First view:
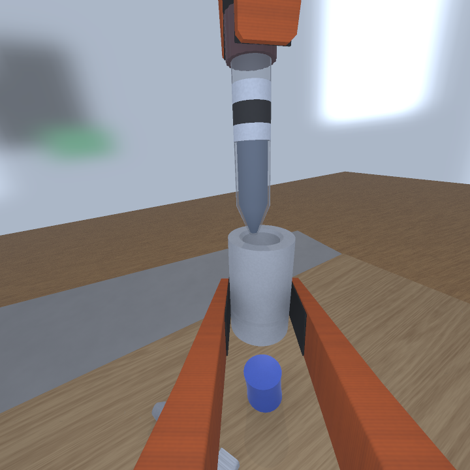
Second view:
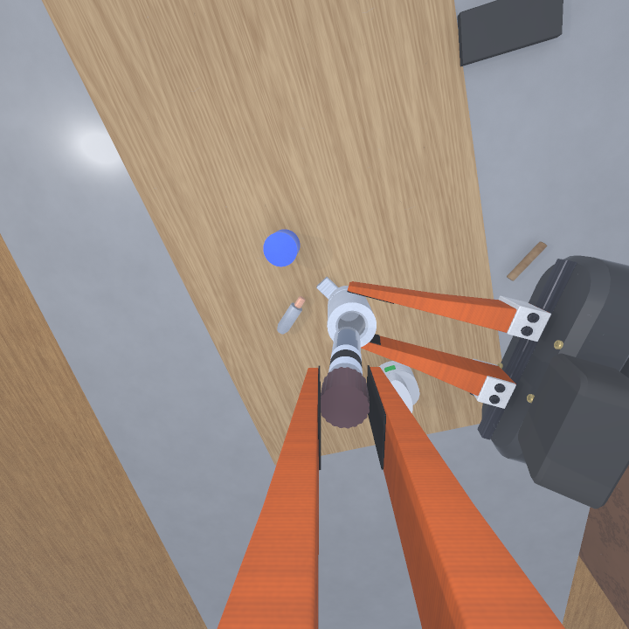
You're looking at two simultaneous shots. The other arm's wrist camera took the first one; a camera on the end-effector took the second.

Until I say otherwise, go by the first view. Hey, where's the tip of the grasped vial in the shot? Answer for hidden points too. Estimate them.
(253, 234)
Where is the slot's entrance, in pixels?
(261, 236)
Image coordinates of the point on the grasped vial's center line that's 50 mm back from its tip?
(251, 96)
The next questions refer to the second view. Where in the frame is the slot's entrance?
(351, 326)
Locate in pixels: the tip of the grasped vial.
(347, 330)
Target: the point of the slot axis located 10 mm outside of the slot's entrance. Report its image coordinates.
(353, 332)
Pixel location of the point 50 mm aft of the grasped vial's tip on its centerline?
(345, 374)
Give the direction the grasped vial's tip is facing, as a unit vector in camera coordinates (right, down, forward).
[0.12, -0.30, 0.95]
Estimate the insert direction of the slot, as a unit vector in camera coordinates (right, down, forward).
[0.05, -0.29, 0.95]
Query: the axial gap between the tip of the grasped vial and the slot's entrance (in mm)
0.3 mm
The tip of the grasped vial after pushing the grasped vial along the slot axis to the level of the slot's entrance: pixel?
(347, 330)
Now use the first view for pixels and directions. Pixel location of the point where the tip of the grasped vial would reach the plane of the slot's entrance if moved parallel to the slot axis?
(253, 234)
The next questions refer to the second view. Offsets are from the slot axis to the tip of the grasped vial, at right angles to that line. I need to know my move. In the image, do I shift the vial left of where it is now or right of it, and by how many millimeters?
Right of it, 2.9 mm
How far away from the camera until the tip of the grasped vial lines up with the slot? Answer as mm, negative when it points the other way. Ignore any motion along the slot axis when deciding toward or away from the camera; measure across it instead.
-2.0
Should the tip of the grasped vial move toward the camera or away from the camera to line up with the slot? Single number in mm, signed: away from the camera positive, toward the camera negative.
-2.0
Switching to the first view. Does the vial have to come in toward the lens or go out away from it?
in
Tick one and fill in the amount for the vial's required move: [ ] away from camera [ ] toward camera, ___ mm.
Toward camera, 1.6 mm
